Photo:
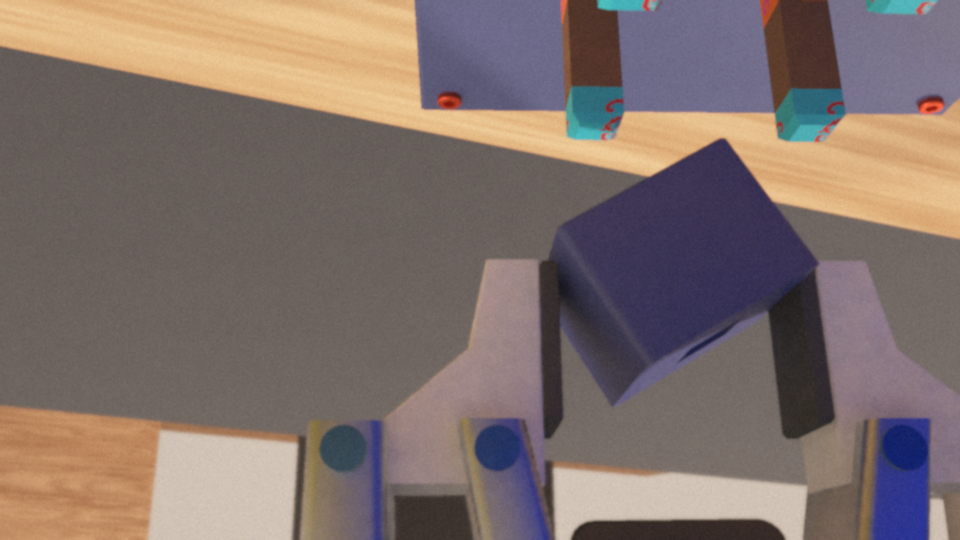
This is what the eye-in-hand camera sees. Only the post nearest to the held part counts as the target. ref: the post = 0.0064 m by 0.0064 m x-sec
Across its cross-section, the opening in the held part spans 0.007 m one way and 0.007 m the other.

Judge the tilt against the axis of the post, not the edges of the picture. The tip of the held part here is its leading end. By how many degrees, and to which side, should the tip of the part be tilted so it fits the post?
29.7° to the right
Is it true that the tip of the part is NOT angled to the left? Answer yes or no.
no
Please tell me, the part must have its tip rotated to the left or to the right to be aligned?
To the right.
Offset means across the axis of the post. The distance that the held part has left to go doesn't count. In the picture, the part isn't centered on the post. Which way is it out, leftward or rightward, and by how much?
Rightward, 2.9 mm
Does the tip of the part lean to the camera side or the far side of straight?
It leans to the camera side, by 6.2°.
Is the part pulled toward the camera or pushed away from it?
pulled
